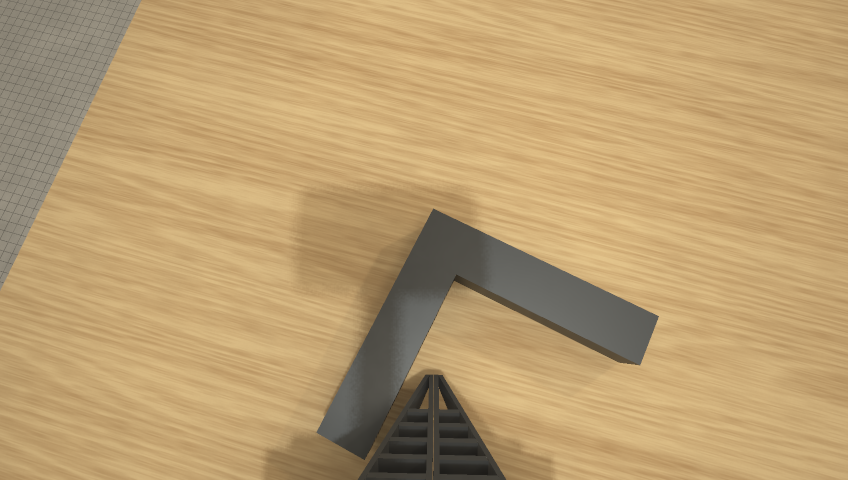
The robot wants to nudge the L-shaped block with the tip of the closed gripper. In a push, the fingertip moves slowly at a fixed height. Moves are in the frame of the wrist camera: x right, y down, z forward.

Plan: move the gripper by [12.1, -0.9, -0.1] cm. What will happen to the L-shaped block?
It slides along with almost no turn.
